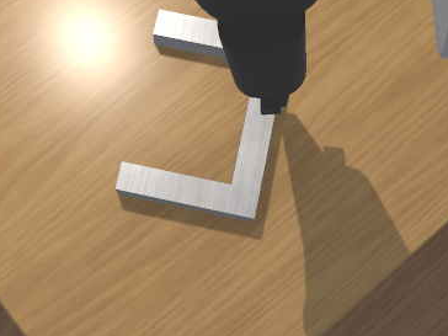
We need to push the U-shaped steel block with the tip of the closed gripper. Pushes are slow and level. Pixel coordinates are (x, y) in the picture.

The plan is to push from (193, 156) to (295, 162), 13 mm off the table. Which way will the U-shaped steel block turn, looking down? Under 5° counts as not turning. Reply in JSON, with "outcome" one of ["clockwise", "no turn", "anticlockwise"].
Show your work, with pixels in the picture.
In the picture, it goes mostly right.
The center of mass is at (222, 117).
The push's line passes below the center of mass.
Pushing right, below the center of mass, turns it counterclockwise.
Answer: {"outcome": "anticlockwise"}
